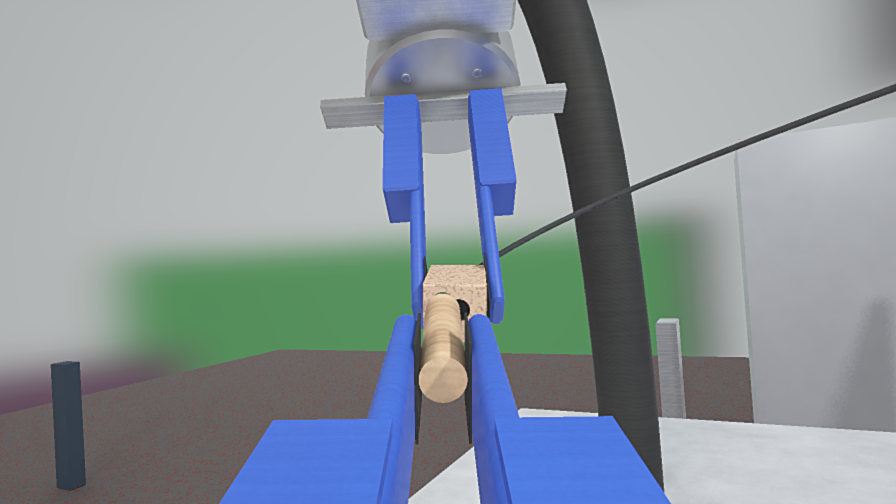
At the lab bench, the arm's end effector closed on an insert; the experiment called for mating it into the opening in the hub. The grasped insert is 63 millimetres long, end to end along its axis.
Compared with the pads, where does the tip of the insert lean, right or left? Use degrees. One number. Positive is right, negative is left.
0

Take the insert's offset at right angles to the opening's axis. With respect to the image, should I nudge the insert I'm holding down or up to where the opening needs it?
down

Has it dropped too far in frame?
No
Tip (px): x=442, y=302
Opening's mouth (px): x=458, y=310
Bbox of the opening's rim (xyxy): [447, 299, 470, 320]
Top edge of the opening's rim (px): x=458, y=299
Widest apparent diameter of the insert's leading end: 22 px
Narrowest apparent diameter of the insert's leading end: 22 px
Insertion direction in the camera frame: [0.05, -0.16, 0.99]
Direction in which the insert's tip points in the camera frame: [-0.01, -0.16, 0.99]
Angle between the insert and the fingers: 0°
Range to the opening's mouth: 18.6 cm
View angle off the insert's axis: 15°
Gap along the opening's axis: 8 mm
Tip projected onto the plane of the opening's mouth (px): x=443, y=296
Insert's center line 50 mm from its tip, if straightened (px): x=429, y=356
